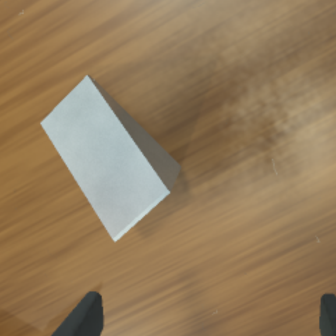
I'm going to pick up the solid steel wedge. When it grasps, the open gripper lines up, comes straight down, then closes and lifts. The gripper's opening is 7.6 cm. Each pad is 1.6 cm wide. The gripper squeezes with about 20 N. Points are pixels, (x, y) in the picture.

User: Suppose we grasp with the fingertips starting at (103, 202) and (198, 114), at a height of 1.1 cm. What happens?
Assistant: It's held firmly, and lifts cleanly.
